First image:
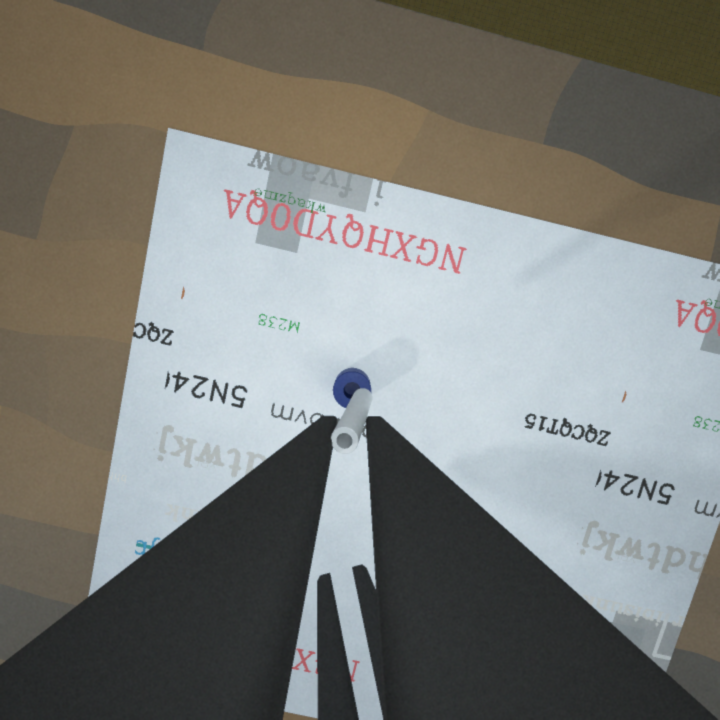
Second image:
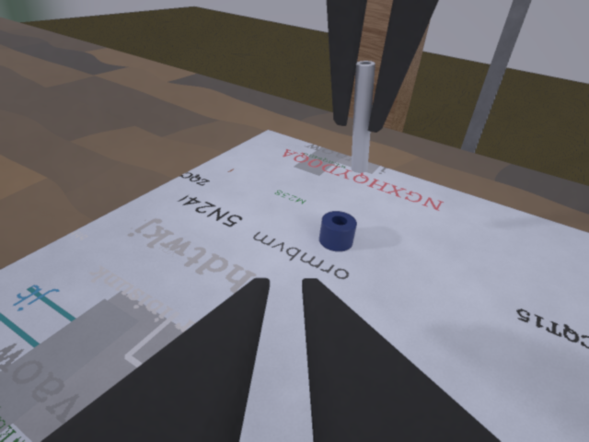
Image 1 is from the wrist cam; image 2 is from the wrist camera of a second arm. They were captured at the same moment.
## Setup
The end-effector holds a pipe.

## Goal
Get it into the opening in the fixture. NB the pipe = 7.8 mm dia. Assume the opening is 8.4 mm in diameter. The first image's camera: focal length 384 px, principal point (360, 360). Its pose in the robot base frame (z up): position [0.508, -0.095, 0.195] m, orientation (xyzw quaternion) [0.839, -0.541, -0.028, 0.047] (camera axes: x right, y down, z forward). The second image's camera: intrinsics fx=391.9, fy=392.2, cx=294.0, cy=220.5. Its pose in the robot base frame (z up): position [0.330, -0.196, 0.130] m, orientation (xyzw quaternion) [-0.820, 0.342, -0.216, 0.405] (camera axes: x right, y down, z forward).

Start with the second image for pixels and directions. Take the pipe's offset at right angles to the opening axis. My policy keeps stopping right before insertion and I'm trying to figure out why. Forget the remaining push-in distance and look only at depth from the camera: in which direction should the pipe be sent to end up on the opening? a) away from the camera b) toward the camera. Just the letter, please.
b
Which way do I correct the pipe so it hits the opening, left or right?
left
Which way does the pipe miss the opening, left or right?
right
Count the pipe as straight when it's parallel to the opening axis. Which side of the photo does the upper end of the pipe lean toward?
The left.
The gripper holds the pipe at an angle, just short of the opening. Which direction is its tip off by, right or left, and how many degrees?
Right, 7 degrees
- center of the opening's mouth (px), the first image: (352, 390)
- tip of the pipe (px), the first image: (362, 397)
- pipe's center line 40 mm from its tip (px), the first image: (348, 430)
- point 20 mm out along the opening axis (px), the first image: (351, 399)
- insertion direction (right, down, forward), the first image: [0.00, -0.11, 0.99]
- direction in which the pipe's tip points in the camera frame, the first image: [0.11, -0.15, 0.98]
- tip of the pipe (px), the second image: (359, 169)
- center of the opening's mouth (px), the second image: (339, 220)
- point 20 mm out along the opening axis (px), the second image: (345, 187)
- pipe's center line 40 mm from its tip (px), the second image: (364, 84)
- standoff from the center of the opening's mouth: 30.0 mm
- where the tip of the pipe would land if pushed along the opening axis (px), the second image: (349, 219)
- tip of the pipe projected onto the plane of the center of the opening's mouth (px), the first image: (362, 384)
